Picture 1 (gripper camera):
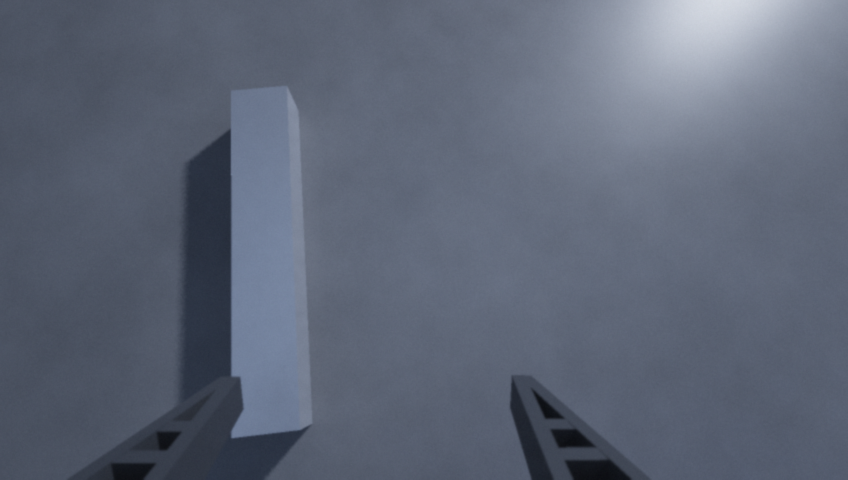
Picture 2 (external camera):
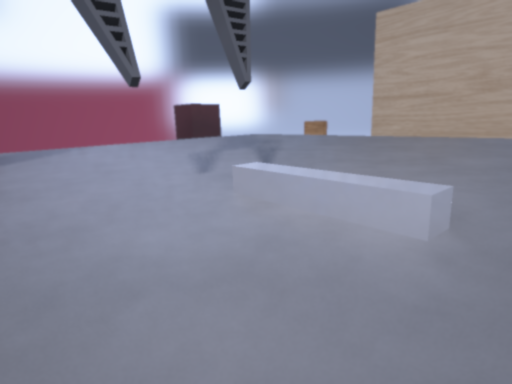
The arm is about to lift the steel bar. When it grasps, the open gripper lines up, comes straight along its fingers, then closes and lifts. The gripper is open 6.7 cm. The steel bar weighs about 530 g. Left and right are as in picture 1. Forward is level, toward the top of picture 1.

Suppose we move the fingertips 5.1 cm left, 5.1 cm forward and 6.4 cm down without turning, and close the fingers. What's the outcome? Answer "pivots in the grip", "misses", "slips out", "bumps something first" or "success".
success

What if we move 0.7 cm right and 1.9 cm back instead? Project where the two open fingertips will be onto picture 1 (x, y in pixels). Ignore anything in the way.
(264, 478) and (544, 475)

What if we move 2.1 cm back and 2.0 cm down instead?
(259, 471) and (501, 469)

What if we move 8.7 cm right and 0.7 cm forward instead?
(588, 361) and (846, 360)

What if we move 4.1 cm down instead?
(286, 387) and (487, 386)
